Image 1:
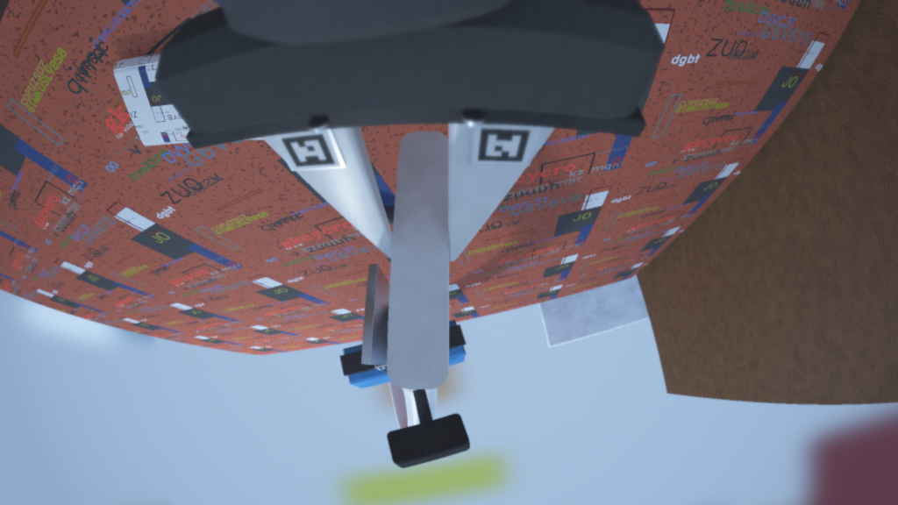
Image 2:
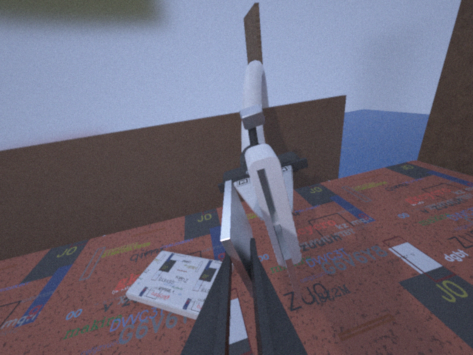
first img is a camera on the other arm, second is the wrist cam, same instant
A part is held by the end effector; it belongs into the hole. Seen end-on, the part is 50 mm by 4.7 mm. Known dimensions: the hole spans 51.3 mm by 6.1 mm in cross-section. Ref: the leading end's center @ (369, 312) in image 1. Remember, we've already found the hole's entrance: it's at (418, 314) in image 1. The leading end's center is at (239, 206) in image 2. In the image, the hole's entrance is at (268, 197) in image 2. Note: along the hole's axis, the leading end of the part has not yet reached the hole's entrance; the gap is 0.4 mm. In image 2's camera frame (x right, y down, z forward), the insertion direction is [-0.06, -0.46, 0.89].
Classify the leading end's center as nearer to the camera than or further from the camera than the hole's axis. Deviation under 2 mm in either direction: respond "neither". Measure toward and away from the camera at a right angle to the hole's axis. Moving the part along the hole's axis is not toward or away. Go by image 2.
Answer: Further

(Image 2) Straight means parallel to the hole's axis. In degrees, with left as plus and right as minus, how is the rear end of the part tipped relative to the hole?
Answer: +2°

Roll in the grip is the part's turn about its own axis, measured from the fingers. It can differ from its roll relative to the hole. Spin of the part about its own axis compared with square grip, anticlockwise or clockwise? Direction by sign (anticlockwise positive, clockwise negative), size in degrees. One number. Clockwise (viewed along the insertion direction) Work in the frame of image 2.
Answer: +18

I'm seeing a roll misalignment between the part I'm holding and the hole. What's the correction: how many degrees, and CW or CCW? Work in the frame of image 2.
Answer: 2° CW

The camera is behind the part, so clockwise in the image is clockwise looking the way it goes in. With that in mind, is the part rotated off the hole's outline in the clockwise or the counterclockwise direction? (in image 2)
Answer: It's rotated off in the counterclockwise direction.

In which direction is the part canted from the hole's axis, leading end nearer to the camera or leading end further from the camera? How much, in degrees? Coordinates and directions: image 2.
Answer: Nearer, 1°

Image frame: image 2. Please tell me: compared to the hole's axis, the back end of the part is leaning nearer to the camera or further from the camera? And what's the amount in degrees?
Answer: Further, 1°
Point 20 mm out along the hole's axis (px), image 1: (421, 319)
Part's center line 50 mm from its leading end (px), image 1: (384, 324)
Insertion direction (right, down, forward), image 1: [0.00, -0.33, -0.94]
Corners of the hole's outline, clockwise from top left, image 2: (256, 170), (264, 168), (279, 221), (272, 223)
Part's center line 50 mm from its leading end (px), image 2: (241, 260)
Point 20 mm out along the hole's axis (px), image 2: (274, 213)
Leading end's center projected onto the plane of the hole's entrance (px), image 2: (239, 206)
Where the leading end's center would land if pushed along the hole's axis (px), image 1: (369, 312)
